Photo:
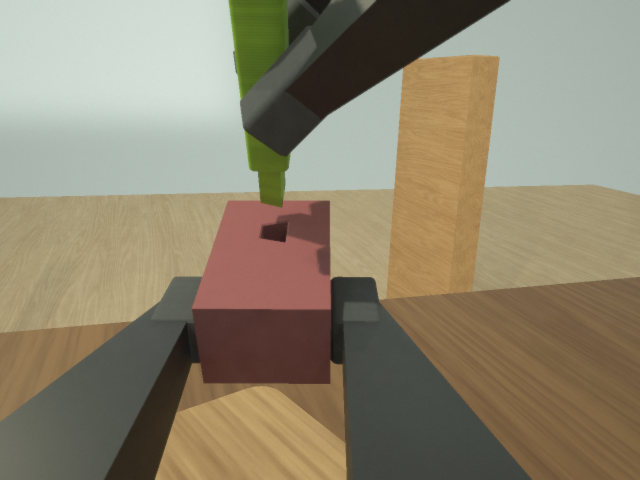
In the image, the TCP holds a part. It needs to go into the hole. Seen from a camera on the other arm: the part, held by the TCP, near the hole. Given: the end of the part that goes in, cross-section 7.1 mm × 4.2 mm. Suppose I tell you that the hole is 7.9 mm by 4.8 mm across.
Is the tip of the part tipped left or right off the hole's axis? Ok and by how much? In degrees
1 degree right
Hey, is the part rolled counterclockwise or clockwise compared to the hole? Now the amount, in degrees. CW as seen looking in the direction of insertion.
2 degrees clockwise
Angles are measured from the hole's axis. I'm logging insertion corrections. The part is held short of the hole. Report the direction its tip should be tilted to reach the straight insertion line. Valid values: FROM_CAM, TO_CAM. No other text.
TO_CAM
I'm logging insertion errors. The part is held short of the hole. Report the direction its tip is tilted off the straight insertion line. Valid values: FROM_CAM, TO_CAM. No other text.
FROM_CAM
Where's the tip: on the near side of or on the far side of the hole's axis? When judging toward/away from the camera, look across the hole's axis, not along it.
far side
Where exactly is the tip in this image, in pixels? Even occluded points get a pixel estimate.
[273, 196]
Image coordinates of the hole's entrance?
[274, 231]
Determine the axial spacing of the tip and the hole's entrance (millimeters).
5.5
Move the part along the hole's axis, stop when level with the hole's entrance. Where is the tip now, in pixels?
[274, 221]
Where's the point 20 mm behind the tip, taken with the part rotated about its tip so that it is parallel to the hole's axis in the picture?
[267, 92]
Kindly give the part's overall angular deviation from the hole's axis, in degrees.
12
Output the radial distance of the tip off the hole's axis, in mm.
3.8
